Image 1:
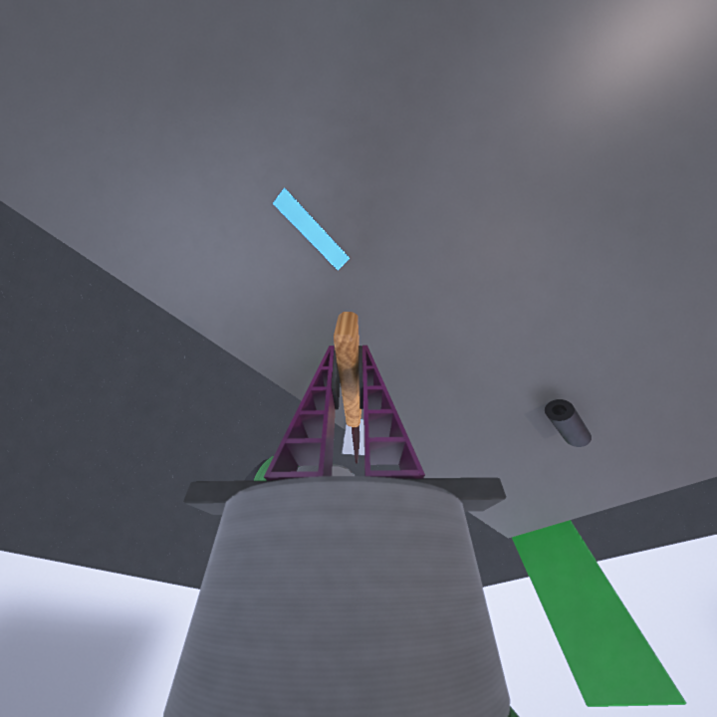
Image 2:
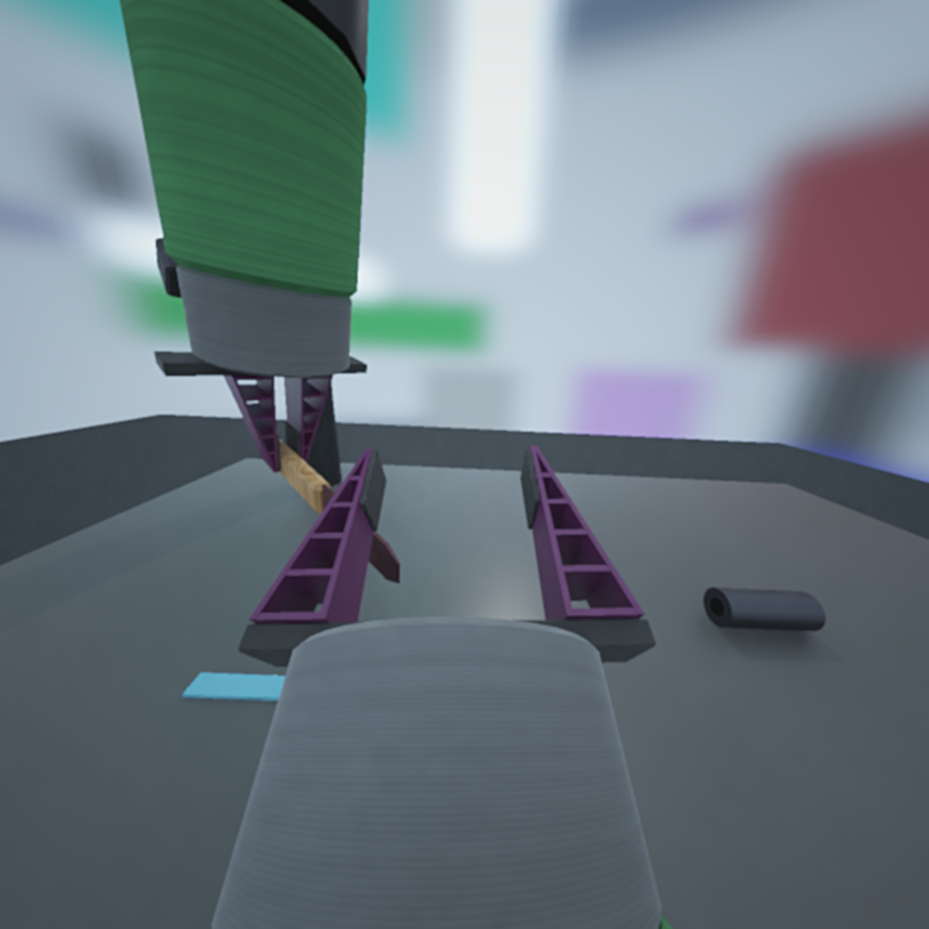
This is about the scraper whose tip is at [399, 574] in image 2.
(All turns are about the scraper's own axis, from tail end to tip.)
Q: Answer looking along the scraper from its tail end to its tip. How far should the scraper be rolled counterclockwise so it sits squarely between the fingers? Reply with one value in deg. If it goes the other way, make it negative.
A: 6
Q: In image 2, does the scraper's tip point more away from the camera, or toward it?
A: toward
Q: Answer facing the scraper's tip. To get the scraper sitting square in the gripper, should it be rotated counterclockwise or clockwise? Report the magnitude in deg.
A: 6 deg clockwise
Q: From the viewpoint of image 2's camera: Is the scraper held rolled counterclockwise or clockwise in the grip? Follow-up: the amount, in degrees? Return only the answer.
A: 6 deg counterclockwise
